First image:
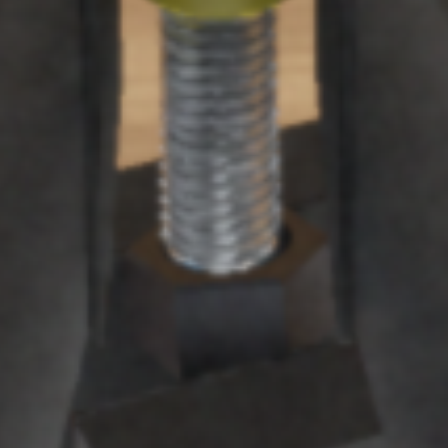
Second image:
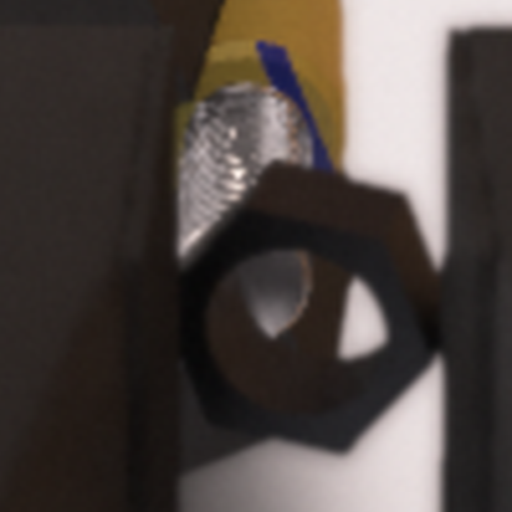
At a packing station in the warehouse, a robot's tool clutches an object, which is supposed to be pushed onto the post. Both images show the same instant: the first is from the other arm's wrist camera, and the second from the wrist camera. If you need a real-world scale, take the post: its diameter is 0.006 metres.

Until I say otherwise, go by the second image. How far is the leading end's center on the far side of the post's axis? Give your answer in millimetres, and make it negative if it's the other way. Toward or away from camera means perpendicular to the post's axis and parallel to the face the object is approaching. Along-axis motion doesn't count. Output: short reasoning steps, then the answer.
The second image: leading end at (323, 278), post at (240, 282)
The first image: leading end at (227, 241), post at (220, 236)
Let g be the gap along the axis, d the offset away from the second image's camera, and s the offset to the right in the second image
s ≈ 3.4 mm
In the second image it looks -0.3 mm out along the axis: 0.42 g + 0.91 d - 0.03 s = -0.3
In the first image it looks 0.2 mm out along the axis: 0.79 g + 0.23 d - 0.57 s = 0.2
Solving: g = 3.2 mm, d = -1.7 mm
Final answer: -1.7
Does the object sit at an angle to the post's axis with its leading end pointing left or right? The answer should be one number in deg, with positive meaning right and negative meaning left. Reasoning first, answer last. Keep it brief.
Leading end at (323, 278)
10 mm back along its center line: (264, 392)
If it were straight, that would be at (324, 392)
The difference has a component of 59.9 px left
At about 27.08 px/mm, that's 59.9 / 27.08 = 2.2 mm
Its back end leans asin(2.2 / 10) = 13° that way, so its leading end points right
Final answer: 13
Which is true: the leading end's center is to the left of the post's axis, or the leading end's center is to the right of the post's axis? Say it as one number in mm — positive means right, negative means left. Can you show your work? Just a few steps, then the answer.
Leading end at (323, 278), post at (240, 282)
Gap along the axis ≈ 3.3 mm
Pushed straight on, it lands at (323, 245)
Its miss has a component of 82.2 px right
Scale that way ≈ 24.25 px/mm
Offset = 82.2 / 24.25 = 3.4 mm
Final answer: 3.4
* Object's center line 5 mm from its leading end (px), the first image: (234, 328)
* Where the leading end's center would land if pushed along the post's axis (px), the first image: (226, 190)
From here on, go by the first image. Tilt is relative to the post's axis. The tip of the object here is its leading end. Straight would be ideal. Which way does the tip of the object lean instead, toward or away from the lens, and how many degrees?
Away from the lens, 12°
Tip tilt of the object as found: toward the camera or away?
As found, the tip is tilted 12° away from the camera.
